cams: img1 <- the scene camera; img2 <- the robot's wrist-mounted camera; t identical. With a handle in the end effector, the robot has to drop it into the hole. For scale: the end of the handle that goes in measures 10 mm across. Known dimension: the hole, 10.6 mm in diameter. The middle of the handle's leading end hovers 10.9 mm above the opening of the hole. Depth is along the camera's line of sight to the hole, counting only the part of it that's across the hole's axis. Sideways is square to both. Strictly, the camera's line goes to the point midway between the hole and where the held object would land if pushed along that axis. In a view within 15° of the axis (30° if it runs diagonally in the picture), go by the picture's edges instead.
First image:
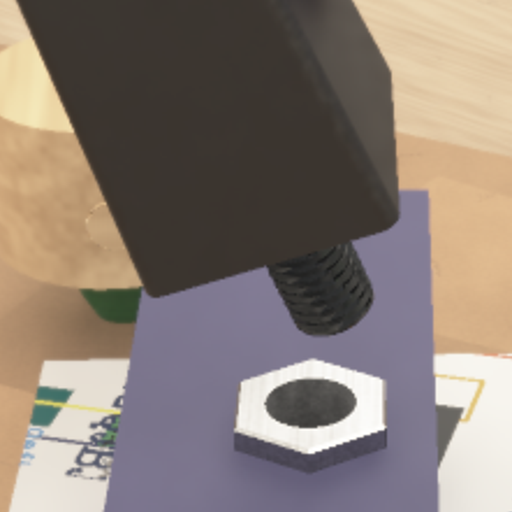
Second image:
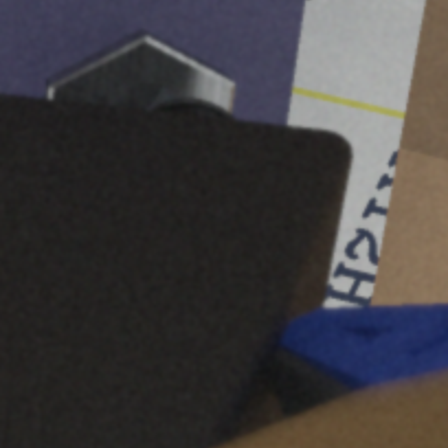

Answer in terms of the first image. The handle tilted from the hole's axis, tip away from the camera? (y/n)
yes

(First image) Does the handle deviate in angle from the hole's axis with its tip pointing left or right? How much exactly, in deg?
18.7 deg right

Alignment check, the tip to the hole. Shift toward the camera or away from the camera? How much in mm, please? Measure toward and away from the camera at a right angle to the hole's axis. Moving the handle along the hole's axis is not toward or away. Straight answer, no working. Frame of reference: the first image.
2.7 mm toward

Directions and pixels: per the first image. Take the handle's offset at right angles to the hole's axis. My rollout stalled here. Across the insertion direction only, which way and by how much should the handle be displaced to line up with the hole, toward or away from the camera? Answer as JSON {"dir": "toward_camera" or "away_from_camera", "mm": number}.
{"dir": "toward_camera", "mm": 2.7}

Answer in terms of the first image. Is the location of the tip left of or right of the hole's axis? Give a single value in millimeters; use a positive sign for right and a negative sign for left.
3.2

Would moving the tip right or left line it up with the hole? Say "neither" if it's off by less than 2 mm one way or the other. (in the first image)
left
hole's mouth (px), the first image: (310, 402)
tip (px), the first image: (334, 307)
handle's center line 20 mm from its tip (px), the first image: (270, 177)
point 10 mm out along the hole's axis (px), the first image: (307, 327)
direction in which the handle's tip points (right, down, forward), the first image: [0.32, 0.66, 0.68]
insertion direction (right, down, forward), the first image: [0.01, 0.83, 0.56]
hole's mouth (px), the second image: (136, 133)
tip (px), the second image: (189, 142)
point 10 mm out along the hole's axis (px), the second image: (149, 167)
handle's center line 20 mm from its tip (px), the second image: (139, 258)
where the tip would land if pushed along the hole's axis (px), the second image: (172, 106)
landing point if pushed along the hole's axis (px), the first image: (337, 388)
